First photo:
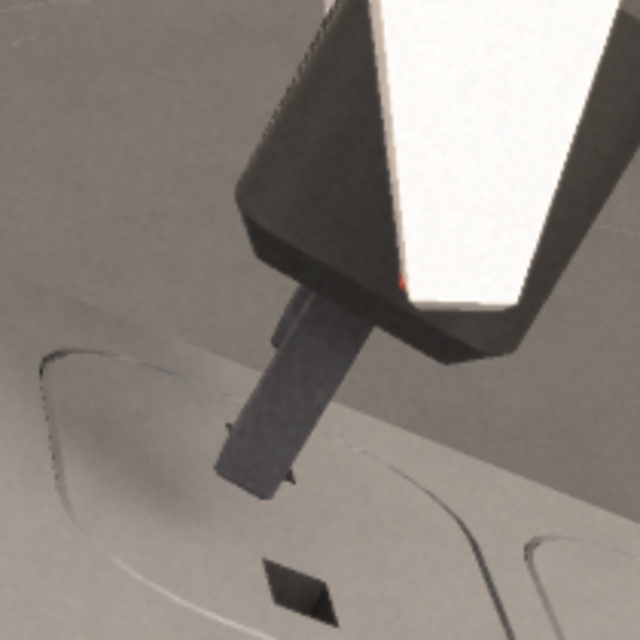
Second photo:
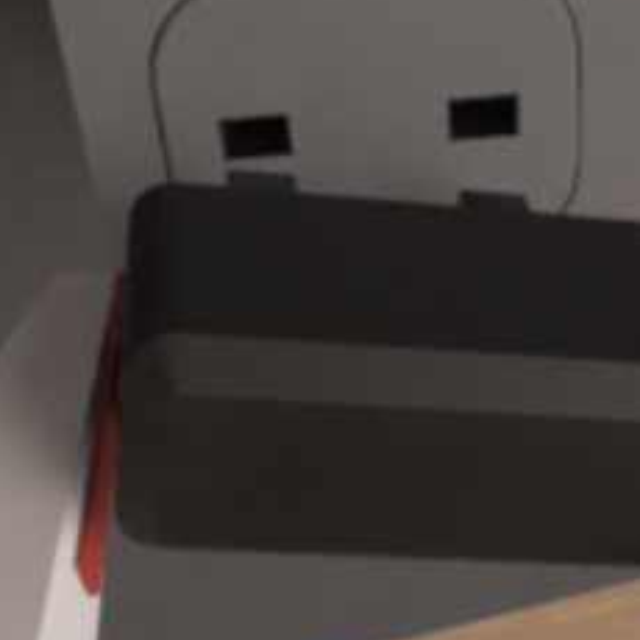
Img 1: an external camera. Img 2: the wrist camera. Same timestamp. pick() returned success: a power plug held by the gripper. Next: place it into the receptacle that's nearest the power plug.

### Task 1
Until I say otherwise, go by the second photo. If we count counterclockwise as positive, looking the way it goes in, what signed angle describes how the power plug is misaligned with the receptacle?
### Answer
-14°
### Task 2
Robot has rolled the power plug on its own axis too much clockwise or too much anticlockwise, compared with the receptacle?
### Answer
clockwise
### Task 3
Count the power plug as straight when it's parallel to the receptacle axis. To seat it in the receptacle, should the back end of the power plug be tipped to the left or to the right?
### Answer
left
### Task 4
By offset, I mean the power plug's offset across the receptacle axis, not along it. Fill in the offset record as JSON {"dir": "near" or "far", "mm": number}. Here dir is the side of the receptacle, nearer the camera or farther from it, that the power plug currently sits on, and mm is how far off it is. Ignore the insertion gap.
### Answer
{"dir": "far", "mm": 3.7}
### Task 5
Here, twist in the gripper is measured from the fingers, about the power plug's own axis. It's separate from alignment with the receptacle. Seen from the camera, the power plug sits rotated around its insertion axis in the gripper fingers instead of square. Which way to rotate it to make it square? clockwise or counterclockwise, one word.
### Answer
counterclockwise
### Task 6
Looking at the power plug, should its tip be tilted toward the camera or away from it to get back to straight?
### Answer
toward
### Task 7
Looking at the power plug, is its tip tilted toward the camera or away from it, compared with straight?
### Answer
away
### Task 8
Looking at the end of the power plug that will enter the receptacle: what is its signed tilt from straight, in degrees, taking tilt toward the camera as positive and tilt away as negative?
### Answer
-3°
